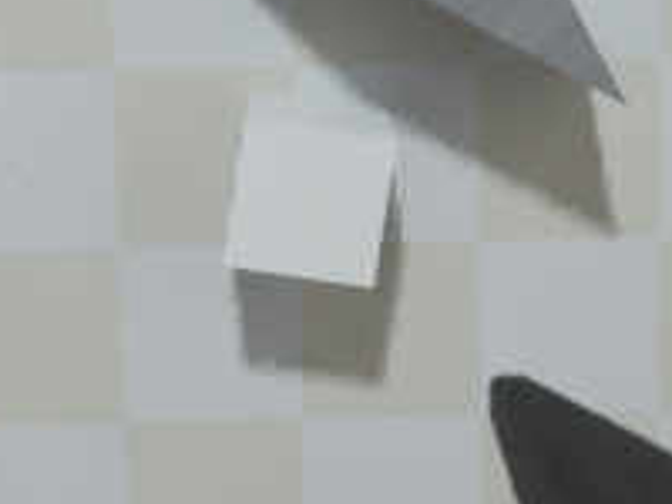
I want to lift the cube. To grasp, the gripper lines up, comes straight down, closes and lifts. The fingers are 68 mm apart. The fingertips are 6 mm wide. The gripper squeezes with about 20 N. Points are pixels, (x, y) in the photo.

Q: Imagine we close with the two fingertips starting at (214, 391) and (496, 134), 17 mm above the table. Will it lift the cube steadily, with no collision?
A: No.
